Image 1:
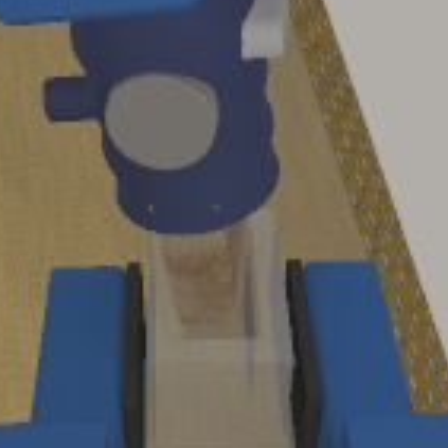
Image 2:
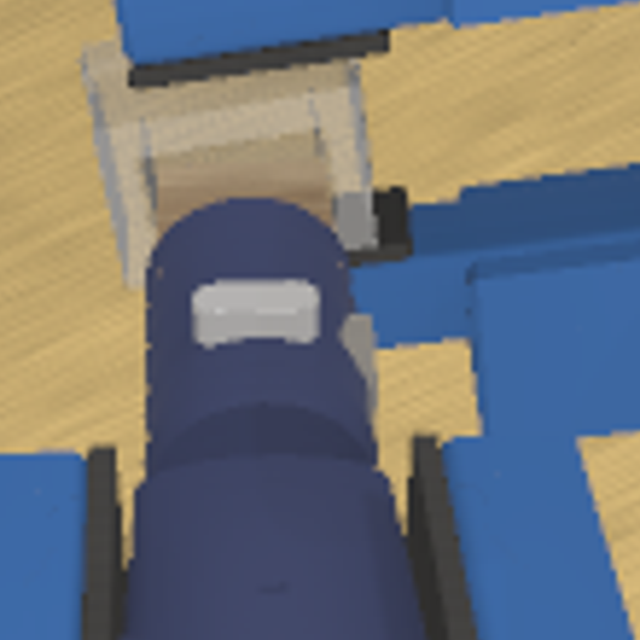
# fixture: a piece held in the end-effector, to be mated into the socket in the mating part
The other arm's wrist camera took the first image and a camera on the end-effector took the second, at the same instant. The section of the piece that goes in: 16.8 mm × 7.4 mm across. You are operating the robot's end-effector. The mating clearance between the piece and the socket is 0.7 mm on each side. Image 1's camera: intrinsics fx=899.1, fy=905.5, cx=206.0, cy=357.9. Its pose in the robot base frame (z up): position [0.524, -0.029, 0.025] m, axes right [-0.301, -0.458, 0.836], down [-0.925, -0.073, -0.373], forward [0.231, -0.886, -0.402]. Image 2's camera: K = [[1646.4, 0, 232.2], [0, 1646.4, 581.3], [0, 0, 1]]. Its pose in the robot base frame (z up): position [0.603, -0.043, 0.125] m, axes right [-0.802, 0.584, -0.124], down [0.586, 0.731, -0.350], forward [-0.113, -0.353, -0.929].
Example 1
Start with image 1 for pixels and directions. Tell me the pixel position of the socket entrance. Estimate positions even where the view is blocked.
(217, 280)

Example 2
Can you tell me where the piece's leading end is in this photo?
(217, 277)

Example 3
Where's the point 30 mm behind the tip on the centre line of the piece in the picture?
(175, 70)

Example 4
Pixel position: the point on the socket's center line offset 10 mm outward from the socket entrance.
(218, 222)

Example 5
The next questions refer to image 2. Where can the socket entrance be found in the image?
(238, 190)

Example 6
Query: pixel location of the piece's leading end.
(241, 193)

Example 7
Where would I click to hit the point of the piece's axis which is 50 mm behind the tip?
(265, 526)

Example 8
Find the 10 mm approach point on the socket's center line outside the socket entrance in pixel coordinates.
(243, 230)

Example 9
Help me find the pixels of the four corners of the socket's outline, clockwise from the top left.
(142, 165), (320, 133), (332, 215), (158, 245)

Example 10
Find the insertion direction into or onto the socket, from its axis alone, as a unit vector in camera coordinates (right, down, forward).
[-0.04, -0.58, 0.81]

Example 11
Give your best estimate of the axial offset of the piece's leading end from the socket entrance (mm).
0.8 mm

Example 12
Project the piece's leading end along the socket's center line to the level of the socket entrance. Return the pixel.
(240, 190)

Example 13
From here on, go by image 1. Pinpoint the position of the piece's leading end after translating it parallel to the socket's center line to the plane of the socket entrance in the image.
(217, 282)

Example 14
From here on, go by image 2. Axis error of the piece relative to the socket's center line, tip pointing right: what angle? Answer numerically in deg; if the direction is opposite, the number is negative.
1

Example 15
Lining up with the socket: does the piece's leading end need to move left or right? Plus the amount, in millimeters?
left, 0.2 mm

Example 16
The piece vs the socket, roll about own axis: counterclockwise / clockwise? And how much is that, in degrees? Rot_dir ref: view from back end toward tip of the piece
clockwise, 8 degrees

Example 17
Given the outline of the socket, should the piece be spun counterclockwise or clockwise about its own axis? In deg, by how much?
counterclockwise, 8 degrees

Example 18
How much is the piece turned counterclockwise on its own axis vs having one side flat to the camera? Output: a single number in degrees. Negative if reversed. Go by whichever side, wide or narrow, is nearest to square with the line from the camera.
-3

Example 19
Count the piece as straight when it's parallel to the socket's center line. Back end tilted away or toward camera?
away

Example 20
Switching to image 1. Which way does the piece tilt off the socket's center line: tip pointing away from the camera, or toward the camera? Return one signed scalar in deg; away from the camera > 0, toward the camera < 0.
-1
